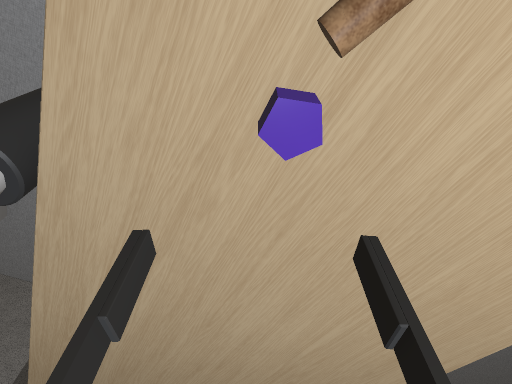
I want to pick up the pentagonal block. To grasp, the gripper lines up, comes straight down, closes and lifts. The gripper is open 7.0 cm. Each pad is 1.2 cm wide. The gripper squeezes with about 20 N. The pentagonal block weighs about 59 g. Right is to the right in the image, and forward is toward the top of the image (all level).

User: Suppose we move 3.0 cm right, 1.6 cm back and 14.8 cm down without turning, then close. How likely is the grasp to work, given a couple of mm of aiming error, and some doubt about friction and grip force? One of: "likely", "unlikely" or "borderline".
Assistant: borderline
